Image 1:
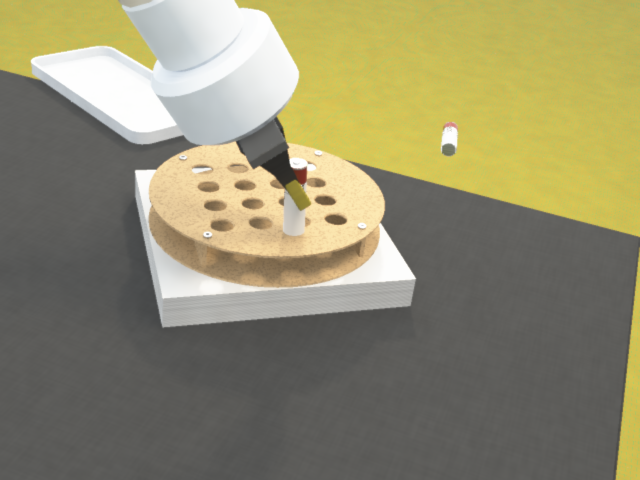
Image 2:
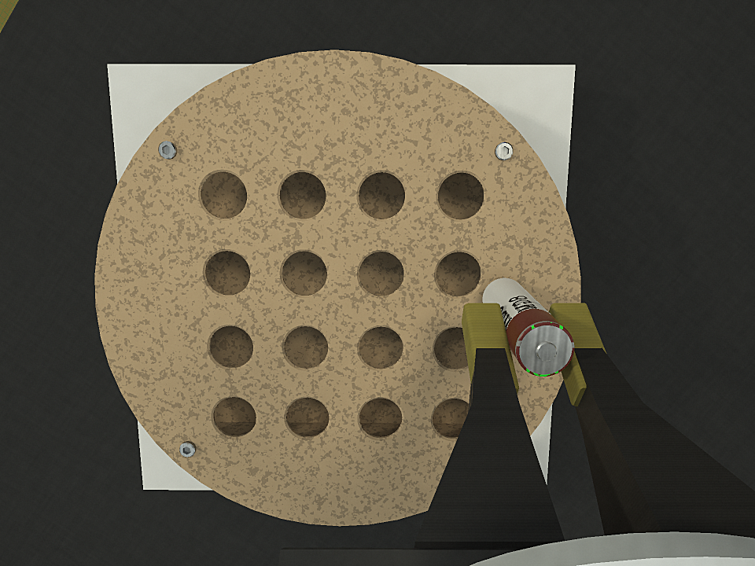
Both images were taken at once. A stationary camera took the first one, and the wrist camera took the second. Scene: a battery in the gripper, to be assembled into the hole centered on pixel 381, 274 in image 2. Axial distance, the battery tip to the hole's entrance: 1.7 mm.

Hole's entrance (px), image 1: [289, 201]
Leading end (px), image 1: [293, 230]
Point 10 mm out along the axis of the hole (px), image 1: [290, 189]
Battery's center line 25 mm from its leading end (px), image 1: [295, 197]
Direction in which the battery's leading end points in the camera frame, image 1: [-0.05, 0.85, 0.52]
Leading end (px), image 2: [503, 298]
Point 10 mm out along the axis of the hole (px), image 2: [381, 279]
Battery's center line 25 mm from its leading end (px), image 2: [521, 320]
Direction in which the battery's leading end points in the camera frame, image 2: [0.03, -0.23, 0.97]
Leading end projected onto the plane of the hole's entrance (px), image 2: [502, 297]
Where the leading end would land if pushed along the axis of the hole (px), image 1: [293, 233]

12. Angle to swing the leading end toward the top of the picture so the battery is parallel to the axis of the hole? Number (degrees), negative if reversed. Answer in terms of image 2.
-3

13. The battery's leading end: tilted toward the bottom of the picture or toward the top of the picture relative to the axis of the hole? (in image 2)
Up

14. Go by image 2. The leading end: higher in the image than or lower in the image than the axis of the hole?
Lower

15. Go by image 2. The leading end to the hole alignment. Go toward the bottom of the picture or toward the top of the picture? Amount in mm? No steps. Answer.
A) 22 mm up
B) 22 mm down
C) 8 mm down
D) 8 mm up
D

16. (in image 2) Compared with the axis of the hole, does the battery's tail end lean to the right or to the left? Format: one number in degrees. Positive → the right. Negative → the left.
-1

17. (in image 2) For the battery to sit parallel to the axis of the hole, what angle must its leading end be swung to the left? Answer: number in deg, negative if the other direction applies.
1

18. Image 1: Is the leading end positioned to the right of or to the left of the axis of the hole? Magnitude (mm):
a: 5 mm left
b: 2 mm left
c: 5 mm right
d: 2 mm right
c

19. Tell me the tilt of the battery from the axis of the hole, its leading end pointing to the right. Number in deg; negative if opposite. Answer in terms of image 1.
3
